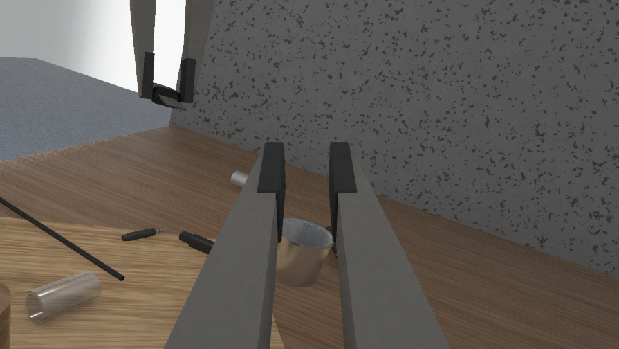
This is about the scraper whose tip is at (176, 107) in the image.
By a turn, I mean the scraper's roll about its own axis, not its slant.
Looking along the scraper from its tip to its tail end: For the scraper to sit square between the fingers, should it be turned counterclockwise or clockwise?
counterclockwise
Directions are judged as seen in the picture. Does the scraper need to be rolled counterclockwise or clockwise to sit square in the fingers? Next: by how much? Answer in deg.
counterclockwise, 9.8°
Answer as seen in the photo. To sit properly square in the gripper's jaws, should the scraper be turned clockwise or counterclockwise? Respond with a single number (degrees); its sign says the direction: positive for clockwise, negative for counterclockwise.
-9.8
